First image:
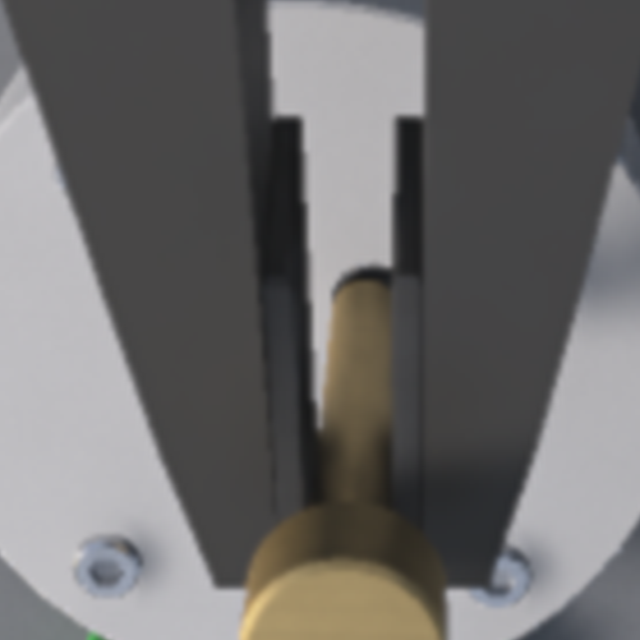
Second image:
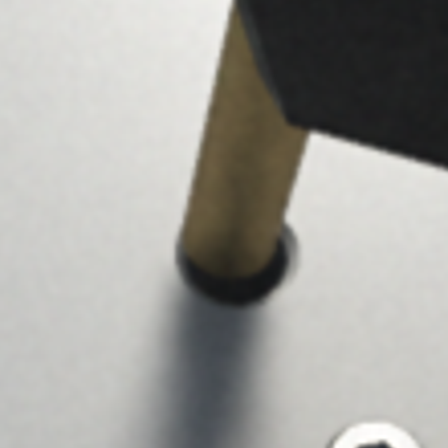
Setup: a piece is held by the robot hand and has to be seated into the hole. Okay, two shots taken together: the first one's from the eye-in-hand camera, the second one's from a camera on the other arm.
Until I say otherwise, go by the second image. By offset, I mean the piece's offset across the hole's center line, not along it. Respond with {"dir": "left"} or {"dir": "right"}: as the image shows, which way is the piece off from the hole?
{"dir": "left"}
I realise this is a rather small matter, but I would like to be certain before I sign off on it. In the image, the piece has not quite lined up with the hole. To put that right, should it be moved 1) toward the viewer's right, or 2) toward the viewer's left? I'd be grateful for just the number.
1
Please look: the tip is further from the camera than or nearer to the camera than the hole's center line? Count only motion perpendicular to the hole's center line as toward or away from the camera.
Further
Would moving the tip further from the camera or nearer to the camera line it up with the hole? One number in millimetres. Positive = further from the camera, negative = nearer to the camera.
-1.0
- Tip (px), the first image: [365, 312]
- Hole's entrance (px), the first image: [375, 302]
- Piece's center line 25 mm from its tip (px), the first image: [358, 421]
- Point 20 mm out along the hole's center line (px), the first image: [371, 403]
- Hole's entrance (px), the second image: [237, 253]
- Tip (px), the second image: [228, 235]
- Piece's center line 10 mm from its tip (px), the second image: [251, 151]
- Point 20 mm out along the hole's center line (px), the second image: [258, 67]
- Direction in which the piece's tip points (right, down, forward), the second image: [-0.09, 0.34, 0.94]
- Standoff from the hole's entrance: 0.4 mm
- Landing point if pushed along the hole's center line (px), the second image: [228, 238]
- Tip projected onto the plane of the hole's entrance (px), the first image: [365, 310]
